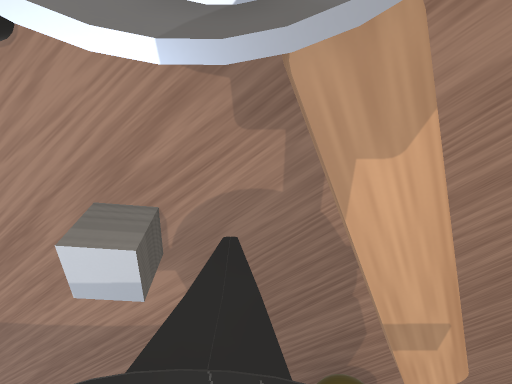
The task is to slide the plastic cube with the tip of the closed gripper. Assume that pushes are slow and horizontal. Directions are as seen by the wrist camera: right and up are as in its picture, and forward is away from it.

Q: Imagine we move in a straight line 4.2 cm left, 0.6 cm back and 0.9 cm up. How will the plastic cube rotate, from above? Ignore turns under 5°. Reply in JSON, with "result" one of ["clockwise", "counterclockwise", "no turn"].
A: {"result": "counterclockwise"}

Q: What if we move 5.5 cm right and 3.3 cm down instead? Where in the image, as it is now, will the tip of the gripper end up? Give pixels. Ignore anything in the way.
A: [362, 318]
